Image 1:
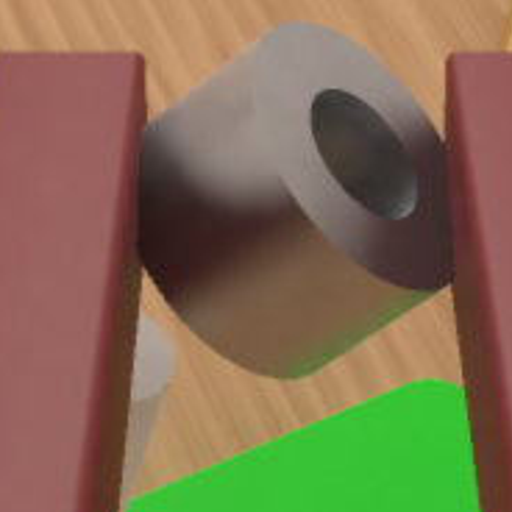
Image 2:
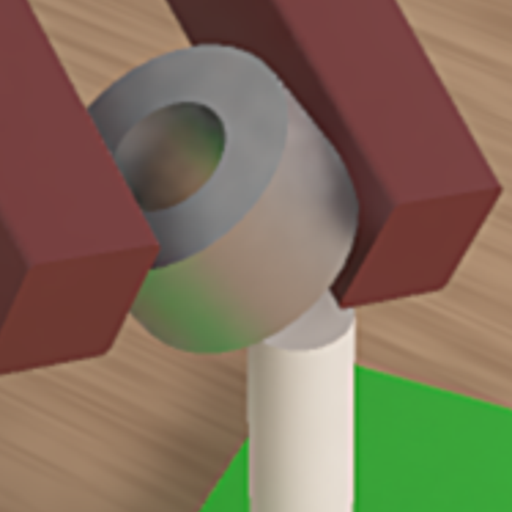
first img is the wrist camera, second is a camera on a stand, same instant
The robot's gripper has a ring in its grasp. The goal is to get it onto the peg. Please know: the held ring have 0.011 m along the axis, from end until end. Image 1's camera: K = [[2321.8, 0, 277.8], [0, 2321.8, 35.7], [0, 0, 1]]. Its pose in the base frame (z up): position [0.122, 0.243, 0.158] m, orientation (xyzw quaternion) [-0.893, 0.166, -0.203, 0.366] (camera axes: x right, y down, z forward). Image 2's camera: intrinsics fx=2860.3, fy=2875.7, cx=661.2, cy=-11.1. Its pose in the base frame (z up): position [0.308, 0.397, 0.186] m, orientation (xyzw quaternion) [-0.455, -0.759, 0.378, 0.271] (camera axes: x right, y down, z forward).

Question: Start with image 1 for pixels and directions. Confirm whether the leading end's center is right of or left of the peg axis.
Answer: Right
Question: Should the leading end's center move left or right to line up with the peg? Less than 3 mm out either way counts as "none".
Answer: Left
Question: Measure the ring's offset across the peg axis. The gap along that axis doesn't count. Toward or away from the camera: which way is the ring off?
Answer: Away from the camera
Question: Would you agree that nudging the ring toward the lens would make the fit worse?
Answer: No
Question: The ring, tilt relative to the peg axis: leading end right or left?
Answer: Left
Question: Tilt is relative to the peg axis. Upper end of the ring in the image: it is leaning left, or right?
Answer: right
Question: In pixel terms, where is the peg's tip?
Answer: (112, 352)
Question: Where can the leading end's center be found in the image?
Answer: (231, 247)
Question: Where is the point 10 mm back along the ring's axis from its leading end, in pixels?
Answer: (353, 160)
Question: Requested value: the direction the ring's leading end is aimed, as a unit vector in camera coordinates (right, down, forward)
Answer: [-0.69, 0.53, 0.50]
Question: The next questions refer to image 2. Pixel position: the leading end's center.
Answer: (243, 242)
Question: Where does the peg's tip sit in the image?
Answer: (300, 314)
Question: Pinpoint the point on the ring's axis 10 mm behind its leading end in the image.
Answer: (173, 162)
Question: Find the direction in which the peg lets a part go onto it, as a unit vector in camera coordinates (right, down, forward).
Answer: [-0.07, 0.82, 0.57]
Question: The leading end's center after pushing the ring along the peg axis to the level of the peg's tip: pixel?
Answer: (245, 349)
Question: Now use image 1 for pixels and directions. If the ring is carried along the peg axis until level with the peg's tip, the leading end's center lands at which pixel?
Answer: (195, 351)
